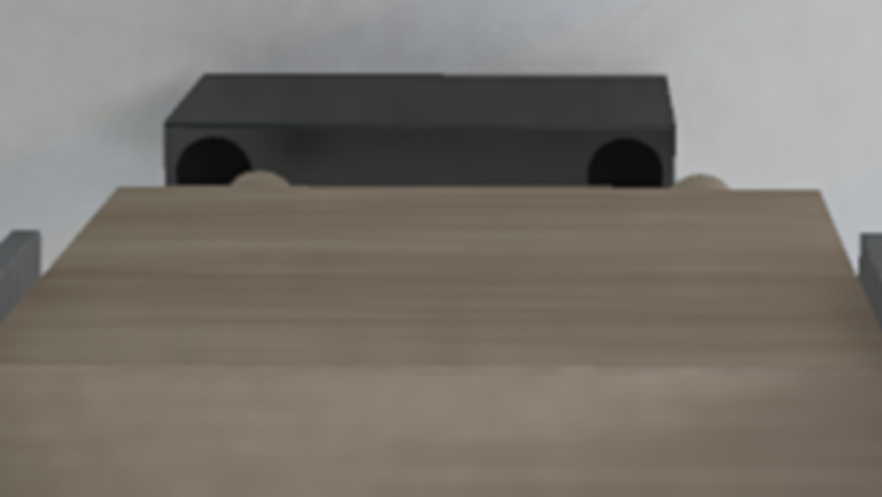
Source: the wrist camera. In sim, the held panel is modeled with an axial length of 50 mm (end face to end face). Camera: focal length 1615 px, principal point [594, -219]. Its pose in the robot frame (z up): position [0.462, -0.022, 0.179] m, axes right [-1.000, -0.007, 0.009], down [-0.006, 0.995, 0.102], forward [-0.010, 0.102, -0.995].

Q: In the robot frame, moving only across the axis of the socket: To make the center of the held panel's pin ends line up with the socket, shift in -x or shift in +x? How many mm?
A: +x, 7 mm
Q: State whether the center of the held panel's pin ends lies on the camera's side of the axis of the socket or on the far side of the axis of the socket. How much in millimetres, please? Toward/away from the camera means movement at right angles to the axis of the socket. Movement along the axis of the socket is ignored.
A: camera's side, 2 mm
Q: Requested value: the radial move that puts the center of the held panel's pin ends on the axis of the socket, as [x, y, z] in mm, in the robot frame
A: [6.9, 0.4, 0.0]
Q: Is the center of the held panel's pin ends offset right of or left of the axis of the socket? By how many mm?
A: right, 7 mm
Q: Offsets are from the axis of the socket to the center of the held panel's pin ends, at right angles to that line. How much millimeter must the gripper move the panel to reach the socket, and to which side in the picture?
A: 7 mm to the left
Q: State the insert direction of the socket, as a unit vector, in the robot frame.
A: [0.00, 0.00, -1.00]
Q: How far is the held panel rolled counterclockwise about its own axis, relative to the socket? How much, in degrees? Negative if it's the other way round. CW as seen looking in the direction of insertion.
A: 0
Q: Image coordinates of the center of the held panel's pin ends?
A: [481, 207]
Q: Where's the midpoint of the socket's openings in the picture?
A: [420, 174]
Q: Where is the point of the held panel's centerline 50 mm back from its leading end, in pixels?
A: [432, 474]
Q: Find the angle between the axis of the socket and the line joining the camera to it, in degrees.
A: 20 deg
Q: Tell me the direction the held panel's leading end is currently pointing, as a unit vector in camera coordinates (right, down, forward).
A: [-0.01, -0.09, 1.00]
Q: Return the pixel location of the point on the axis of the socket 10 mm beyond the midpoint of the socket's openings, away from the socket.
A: [409, 210]
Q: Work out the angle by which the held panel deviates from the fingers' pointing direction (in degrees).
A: 1 deg
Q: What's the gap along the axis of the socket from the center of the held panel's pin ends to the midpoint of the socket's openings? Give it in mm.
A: 10 mm
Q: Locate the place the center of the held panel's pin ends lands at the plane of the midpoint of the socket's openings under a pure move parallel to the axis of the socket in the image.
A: [487, 170]
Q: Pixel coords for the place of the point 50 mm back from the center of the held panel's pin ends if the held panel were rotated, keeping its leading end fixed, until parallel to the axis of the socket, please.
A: [434, 486]
